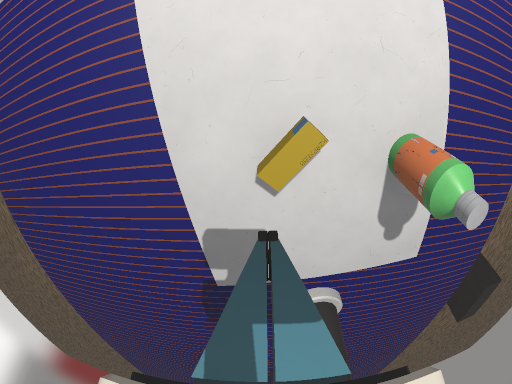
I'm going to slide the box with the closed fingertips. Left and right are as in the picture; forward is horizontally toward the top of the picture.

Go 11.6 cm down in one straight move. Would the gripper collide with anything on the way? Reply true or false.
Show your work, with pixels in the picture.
Path of the gripper's tip: (268, 240) to (265, 161)
Height above the table: 13.5 cm to 1.9 cm
After 11.0 cm, a finger hits the box at (266, 170).
Answer: true
